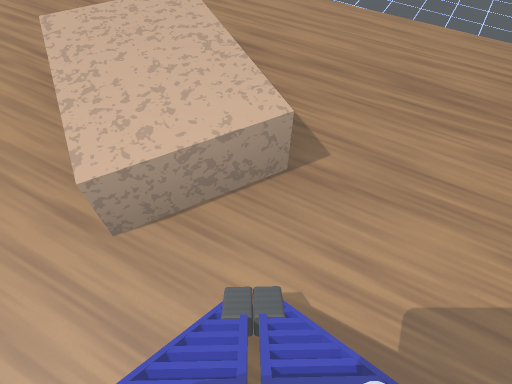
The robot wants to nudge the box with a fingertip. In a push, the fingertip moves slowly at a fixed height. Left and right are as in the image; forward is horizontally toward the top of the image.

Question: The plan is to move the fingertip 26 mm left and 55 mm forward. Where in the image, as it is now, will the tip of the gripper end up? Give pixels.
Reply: [190, 164]

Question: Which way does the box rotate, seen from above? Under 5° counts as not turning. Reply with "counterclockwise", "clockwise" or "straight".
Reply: straight

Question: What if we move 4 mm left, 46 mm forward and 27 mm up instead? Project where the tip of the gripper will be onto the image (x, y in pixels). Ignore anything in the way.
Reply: [241, 131]

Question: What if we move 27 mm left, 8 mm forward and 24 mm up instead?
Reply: [156, 236]
